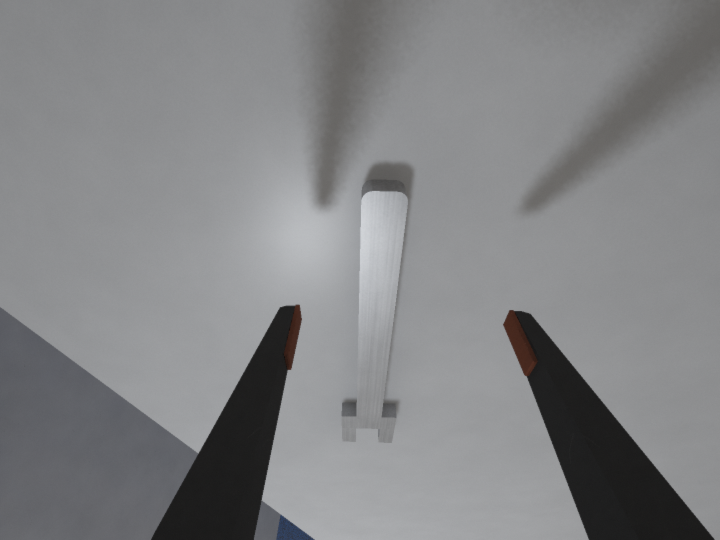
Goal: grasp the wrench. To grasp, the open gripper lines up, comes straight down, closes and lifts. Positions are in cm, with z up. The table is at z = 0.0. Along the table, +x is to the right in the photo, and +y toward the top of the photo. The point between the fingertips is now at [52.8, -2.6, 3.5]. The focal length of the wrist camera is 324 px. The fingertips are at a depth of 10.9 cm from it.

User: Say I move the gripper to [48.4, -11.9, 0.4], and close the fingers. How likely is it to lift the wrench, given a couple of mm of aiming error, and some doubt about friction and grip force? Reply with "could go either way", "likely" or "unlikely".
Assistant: unlikely

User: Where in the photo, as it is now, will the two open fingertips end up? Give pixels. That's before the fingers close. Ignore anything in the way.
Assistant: [253, 380] and [368, 383]

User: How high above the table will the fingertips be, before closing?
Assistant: 0.4 cm

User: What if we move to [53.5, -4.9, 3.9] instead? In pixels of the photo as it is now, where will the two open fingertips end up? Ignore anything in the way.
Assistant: [325, 361] and [510, 366]

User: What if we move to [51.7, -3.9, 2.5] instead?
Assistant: [281, 316] and [458, 321]

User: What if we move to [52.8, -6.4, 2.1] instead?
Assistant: [316, 348] and [471, 352]
